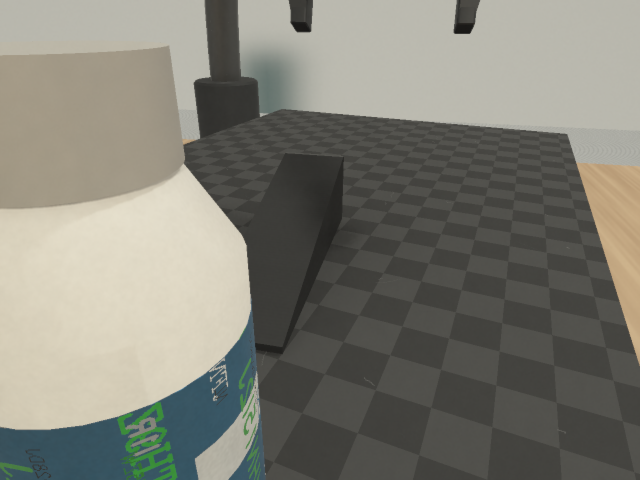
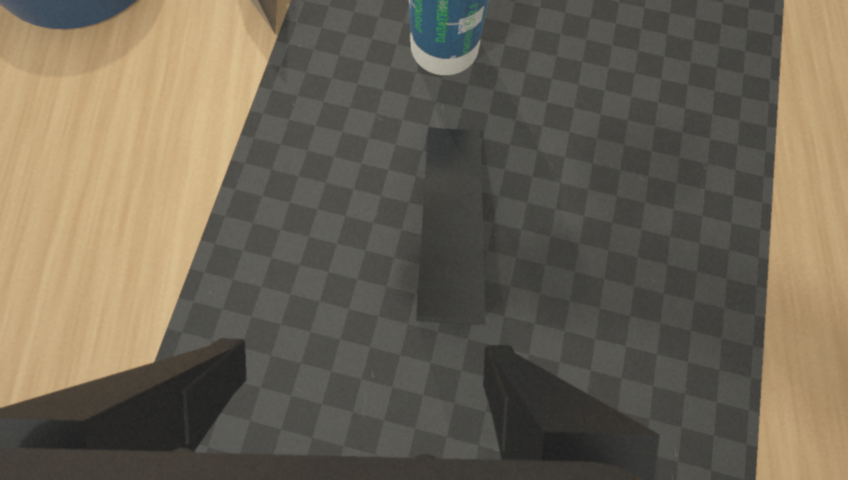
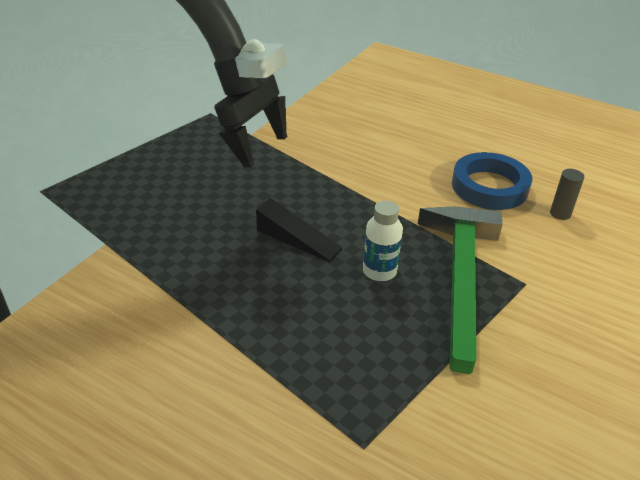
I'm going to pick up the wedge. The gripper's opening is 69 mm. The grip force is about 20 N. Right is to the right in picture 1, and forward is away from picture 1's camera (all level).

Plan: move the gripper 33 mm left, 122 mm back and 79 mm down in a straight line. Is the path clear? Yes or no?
Yes
